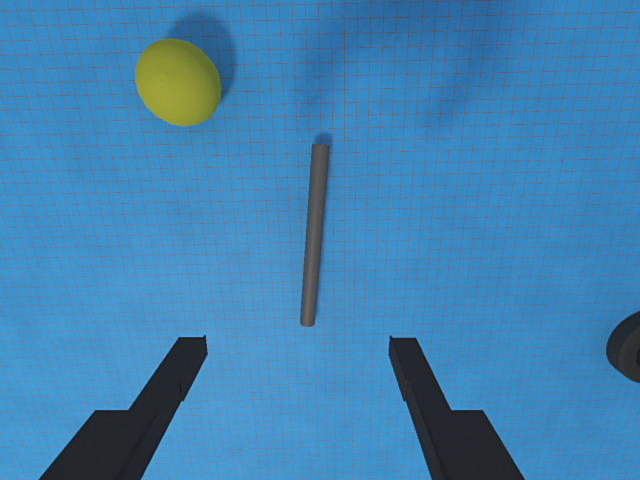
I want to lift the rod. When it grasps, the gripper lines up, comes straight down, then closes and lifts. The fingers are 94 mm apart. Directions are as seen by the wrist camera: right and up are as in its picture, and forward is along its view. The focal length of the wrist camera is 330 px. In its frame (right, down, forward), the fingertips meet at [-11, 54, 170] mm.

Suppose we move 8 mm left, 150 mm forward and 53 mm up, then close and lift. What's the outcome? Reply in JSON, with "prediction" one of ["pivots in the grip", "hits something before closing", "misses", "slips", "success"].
{"prediction": "misses"}

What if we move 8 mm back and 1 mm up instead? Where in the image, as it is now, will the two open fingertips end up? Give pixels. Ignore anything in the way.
[201, 347] and [392, 347]

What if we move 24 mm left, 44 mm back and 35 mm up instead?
[105, 288] and [351, 289]
